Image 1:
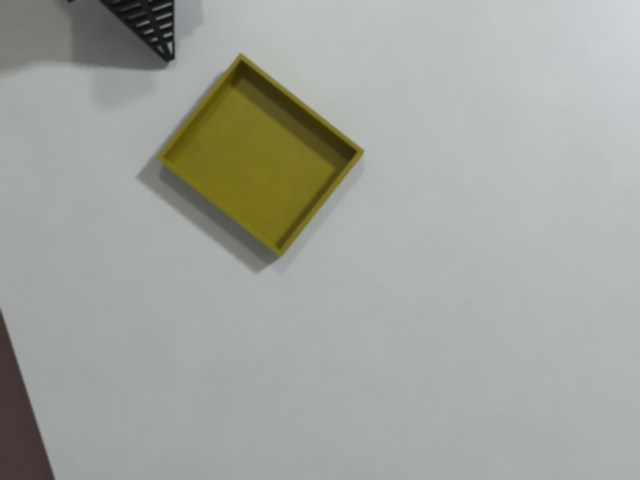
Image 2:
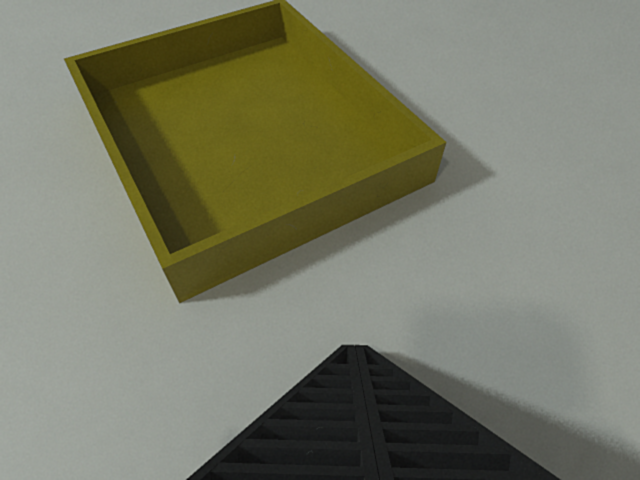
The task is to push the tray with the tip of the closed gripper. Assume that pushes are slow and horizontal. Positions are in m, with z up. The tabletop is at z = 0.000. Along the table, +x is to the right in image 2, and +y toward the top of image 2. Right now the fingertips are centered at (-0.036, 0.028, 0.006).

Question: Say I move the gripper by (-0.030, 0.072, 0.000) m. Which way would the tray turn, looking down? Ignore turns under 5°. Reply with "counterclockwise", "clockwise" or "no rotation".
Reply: no rotation

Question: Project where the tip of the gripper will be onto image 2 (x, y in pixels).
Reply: (272, 185)
